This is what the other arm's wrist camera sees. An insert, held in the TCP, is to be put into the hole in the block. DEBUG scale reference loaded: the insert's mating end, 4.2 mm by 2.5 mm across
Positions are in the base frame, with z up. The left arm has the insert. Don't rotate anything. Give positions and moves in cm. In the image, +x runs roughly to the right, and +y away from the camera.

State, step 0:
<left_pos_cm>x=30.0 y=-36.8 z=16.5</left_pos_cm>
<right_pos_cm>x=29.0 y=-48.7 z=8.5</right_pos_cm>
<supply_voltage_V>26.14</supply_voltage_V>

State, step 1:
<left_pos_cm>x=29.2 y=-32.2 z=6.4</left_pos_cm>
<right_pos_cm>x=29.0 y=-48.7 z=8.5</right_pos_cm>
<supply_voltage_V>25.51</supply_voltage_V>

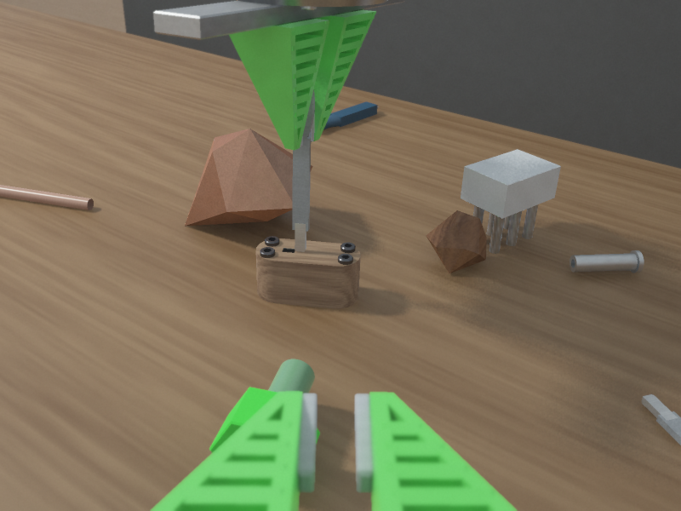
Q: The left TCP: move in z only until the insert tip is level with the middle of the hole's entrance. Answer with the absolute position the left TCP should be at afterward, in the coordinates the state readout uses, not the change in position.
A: x=29.2 y=-32.2 z=6.4
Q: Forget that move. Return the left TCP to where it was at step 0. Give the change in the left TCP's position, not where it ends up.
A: x=0.8 y=-4.6 z=10.1
